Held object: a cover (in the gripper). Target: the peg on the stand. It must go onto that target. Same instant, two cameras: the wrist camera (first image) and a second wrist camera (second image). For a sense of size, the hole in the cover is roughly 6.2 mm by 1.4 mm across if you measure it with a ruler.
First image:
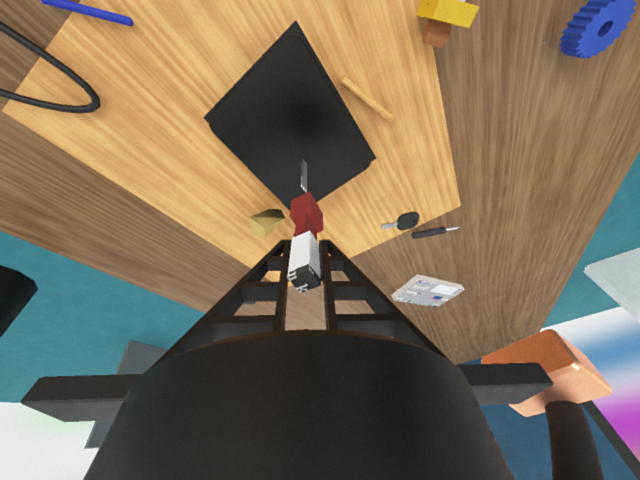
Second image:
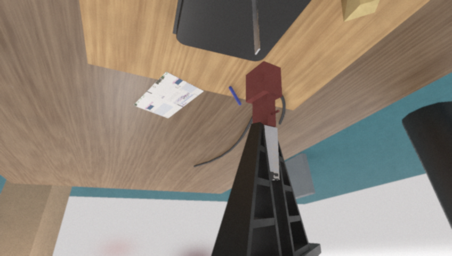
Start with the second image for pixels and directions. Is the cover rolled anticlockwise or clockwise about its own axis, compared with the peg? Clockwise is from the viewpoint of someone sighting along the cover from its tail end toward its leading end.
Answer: clockwise
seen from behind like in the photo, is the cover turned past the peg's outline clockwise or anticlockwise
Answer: clockwise
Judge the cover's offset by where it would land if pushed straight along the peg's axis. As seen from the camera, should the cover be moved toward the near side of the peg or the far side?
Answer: far
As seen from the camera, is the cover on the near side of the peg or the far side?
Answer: near
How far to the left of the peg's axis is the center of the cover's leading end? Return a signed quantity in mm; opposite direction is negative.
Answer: -2.4
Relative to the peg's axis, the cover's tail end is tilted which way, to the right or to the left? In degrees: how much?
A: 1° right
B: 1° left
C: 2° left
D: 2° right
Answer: C
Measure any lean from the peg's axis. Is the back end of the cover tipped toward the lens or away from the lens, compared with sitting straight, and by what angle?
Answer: Away from the lens, 2°
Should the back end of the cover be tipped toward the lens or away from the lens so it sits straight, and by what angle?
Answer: Toward the lens, 2°
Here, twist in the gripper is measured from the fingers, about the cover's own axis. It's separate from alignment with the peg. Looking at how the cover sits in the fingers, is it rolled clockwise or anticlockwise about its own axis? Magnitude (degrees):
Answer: anticlockwise, 29°
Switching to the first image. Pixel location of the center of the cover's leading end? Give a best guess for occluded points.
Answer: [307, 207]
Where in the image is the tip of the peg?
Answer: [303, 189]
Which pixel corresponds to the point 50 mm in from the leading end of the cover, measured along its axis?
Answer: [305, 262]
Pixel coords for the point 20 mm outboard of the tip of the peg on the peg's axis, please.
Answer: [303, 205]
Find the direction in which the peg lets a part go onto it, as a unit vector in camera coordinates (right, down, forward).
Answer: [-0.04, -0.64, 0.77]
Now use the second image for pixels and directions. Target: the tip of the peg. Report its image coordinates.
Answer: [257, 52]
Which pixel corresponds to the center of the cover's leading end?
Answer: [262, 71]
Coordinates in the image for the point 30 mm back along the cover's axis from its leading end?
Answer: [263, 119]
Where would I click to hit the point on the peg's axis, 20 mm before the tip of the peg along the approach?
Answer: [259, 79]
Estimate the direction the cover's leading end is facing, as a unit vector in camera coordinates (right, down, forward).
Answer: [0.03, -0.95, 0.30]
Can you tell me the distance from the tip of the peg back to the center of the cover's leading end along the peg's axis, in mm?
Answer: 17.0 mm
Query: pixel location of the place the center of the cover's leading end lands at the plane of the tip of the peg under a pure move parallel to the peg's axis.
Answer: [261, 47]
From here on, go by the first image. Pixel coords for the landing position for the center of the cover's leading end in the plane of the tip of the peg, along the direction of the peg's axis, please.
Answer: [307, 193]
